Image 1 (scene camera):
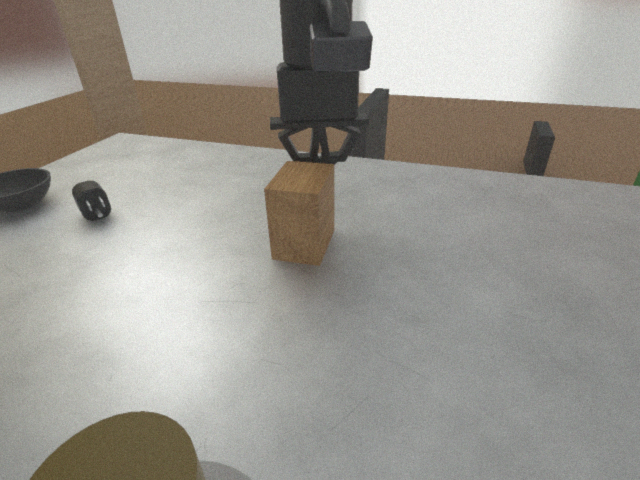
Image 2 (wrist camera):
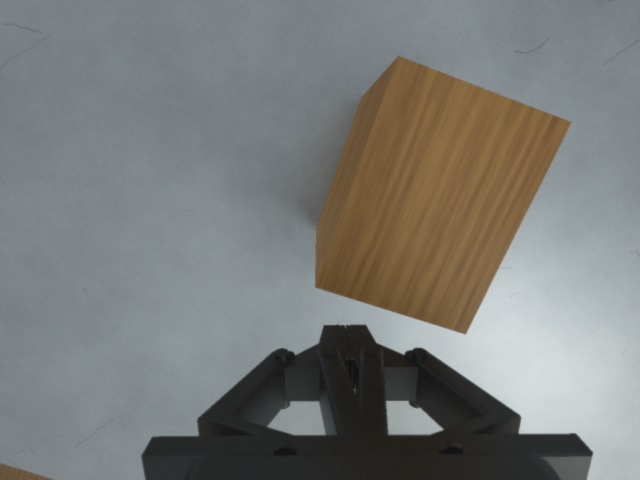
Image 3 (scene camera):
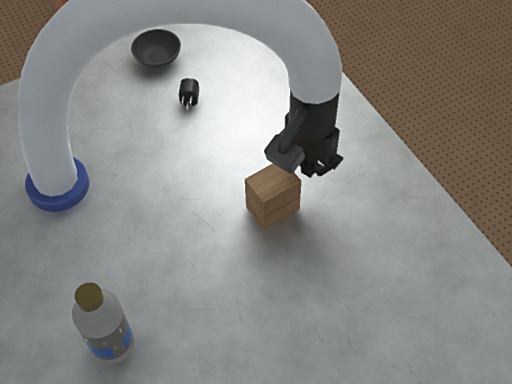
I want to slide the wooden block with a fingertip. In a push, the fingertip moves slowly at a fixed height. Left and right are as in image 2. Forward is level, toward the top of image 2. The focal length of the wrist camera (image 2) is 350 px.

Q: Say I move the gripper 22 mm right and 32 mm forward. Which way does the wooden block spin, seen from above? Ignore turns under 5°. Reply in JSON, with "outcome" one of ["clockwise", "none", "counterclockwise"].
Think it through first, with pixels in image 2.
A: The push goes from [344, 339] to [407, 259].
In image 2, it goes mostly up.
The center of mass is at [403, 192]. Projected to the push's height, it's at [408, 194].
The push's line passes right of the center of mass.
Pushing up, right of the center of mass, turns it counterclockwise.
Answer: {"outcome": "counterclockwise"}

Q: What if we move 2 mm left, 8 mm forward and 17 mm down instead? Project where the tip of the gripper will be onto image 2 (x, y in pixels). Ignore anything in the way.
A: [337, 301]

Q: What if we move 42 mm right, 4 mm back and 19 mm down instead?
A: [437, 323]

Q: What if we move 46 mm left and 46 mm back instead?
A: [231, 437]

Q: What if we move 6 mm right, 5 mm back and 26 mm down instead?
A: [353, 319]
